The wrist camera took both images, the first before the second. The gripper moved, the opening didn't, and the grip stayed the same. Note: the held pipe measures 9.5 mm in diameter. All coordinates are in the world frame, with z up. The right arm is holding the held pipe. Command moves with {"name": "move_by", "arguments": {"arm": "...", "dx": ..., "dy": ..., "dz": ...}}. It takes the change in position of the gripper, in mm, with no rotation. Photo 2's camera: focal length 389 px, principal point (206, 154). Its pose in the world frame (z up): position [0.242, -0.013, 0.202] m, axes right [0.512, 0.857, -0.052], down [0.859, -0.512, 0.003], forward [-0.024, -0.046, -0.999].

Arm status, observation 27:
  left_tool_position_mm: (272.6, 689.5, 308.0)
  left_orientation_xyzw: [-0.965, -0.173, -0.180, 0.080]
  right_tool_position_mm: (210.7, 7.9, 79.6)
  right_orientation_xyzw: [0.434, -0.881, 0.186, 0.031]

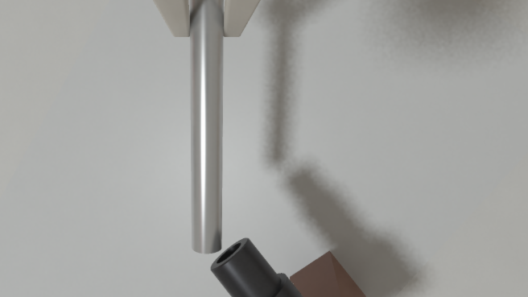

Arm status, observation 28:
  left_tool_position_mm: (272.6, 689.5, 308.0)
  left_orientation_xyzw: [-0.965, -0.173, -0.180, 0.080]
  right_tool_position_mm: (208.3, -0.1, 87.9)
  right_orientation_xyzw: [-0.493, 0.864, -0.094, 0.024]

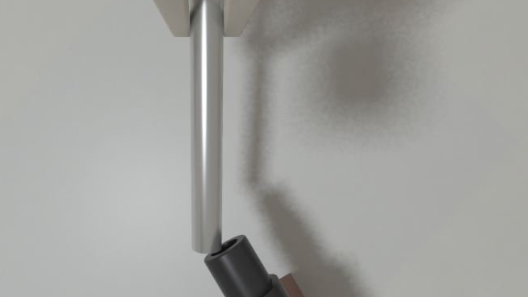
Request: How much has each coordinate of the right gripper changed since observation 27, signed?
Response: (-2.4, -8.0, 8.3)
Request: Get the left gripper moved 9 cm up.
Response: {"name": "move_by", "arguments": {"arm": "left", "dx": 0.0, "dy": 0.0, "dz": 90.0}}
